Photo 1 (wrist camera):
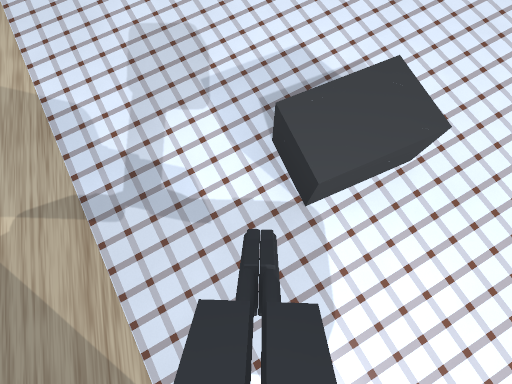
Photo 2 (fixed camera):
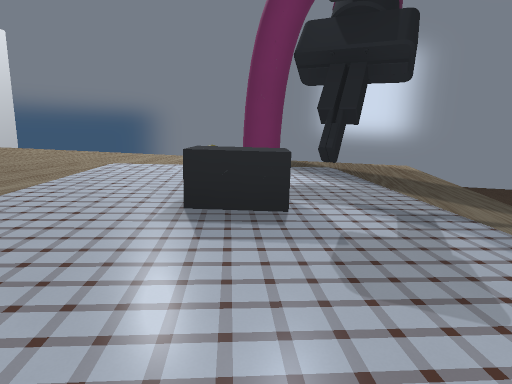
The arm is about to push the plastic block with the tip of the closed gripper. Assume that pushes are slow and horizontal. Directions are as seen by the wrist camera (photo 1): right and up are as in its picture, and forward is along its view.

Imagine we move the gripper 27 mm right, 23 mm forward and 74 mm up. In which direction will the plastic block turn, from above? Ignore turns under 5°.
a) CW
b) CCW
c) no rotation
a

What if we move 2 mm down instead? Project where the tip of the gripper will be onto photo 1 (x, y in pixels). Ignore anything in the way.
(259, 256)

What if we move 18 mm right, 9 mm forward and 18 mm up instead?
(295, 212)

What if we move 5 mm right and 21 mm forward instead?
(268, 244)

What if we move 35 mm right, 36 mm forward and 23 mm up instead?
(317, 201)

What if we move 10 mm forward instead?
(259, 247)
